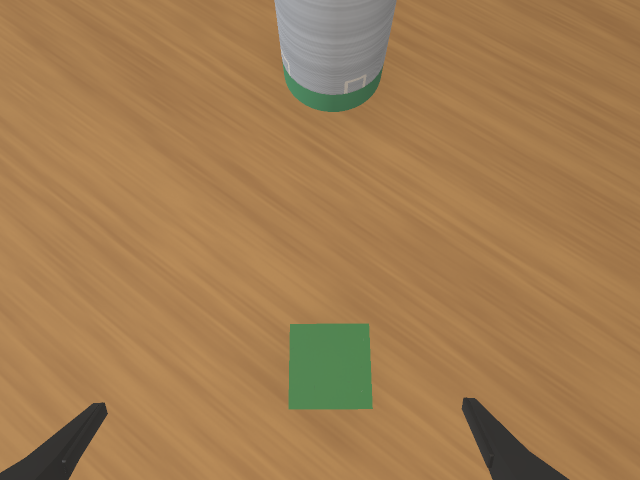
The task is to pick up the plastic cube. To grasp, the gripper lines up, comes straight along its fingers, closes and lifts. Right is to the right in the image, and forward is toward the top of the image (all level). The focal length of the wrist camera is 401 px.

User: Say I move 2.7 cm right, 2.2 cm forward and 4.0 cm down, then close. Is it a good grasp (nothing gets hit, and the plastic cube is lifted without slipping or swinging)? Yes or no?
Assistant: Yes
